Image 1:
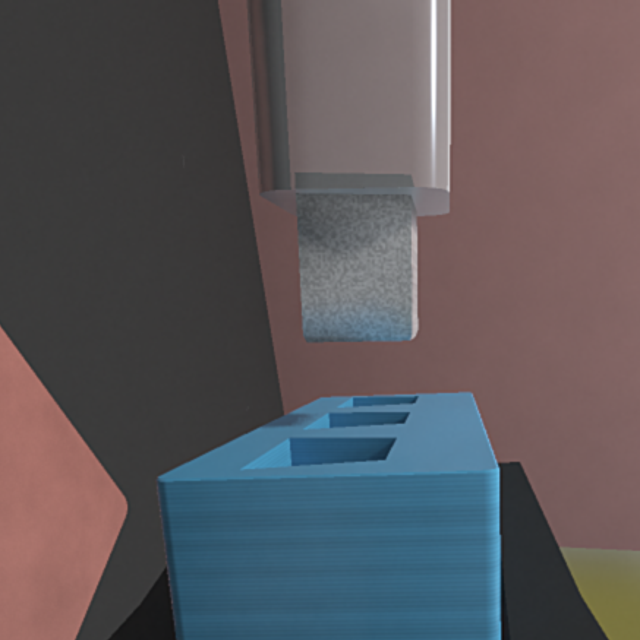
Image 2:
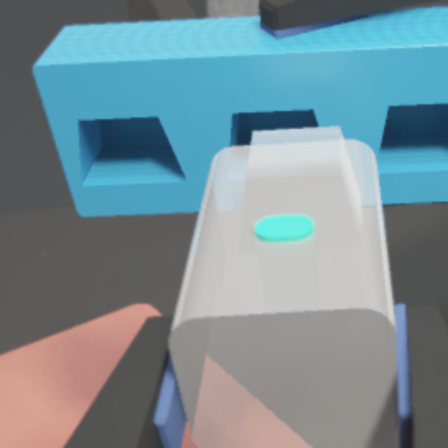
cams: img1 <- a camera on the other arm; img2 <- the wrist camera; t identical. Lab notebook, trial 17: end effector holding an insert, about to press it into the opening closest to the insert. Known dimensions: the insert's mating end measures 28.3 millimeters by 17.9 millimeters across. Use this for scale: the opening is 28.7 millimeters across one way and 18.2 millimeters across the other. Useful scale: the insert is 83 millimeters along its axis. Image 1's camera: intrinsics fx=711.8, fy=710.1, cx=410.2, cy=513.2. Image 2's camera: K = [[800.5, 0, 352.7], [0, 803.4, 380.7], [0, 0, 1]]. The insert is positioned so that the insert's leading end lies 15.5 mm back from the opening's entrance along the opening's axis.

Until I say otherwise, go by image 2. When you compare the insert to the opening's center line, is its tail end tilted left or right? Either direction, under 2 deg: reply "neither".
neither
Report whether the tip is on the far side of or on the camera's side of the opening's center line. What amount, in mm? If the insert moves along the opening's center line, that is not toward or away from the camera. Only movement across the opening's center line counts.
Camera's side, 4.2 mm
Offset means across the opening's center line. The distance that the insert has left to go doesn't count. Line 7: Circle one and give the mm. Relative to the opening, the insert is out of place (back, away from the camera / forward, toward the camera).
Forward, toward the camera, 4.2 mm
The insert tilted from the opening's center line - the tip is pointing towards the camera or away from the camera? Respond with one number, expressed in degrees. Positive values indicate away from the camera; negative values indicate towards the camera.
2.1
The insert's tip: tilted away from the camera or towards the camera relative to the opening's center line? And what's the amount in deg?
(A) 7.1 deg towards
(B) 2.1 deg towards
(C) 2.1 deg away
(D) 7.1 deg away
C
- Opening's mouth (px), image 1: (362, 418)
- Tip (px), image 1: (366, 338)
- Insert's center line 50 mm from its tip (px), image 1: (358, 26)
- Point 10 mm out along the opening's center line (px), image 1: (359, 367)
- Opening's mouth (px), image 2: (276, 145)
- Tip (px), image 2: (300, 162)
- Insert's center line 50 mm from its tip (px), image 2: (294, 276)
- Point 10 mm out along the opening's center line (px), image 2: (273, 163)
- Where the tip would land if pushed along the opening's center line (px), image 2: (303, 134)
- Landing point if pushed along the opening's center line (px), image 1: (371, 422)
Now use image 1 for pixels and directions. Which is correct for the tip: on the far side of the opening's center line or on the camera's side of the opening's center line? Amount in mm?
Camera's side, 7.4 mm
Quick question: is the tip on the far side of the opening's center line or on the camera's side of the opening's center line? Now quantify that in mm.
Camera's side, 7.4 mm
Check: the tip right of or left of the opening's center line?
Right
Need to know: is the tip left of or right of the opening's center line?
Right
